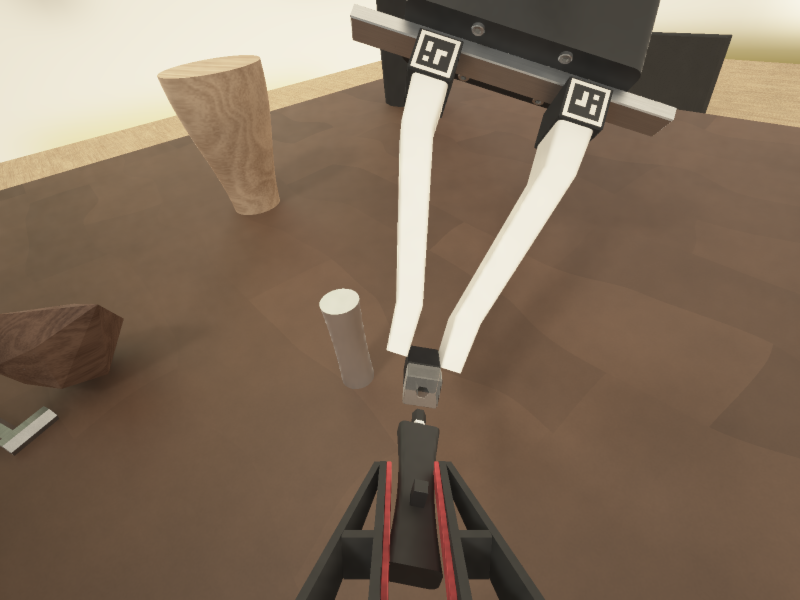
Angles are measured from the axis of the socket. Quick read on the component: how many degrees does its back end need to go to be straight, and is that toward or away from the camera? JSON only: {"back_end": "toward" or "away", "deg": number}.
{"back_end": "toward", "deg": 5.3}

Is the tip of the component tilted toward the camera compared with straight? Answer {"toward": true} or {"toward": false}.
{"toward": true}

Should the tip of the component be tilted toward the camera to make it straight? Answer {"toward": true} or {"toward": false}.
{"toward": false}

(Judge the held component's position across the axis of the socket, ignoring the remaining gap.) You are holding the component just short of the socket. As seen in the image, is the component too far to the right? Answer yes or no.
No

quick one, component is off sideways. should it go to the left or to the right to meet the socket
to the right

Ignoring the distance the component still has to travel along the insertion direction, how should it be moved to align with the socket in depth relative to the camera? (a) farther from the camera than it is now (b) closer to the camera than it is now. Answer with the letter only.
a

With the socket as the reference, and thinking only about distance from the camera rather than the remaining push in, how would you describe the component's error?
Closer to the camera than the target

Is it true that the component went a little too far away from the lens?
No

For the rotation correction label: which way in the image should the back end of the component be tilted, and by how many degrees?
Right, 2.9°

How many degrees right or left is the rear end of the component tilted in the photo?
2.9° left.
